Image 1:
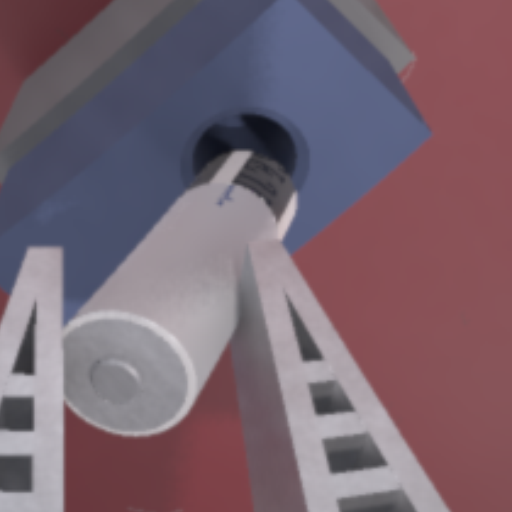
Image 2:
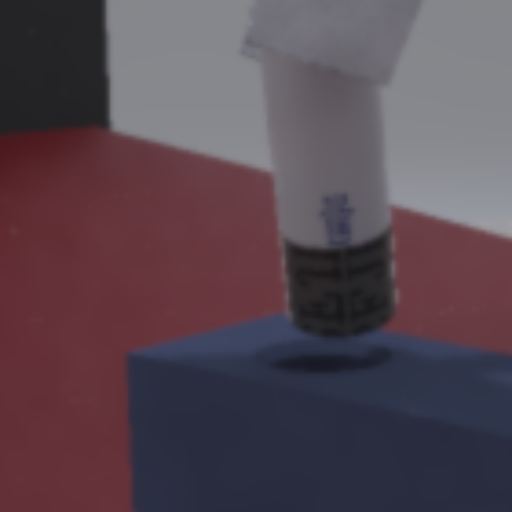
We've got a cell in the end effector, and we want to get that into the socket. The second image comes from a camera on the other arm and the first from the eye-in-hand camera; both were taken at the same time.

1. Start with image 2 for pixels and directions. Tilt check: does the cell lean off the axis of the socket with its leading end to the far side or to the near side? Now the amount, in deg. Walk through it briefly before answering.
If it were straight, the cell would be seen about 78° from end-on
It's seen about 61° from end-on
Its back end leans 78 - 61 = 17° to the near side, so its leading end points to the far side
Answer: 17 degrees to the far side
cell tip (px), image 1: (245, 198)
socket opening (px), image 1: (245, 165)
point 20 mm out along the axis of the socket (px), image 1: (253, 231)
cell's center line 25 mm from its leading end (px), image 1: (195, 272)
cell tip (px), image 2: (342, 312)
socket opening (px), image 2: (323, 355)
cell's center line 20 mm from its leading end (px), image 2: (330, 173)
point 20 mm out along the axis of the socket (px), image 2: (321, 204)
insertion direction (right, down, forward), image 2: [0.03, 0.94, 0.35]
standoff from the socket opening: 5.6 mm
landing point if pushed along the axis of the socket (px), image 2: (342, 354)
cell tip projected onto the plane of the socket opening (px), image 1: (243, 180)
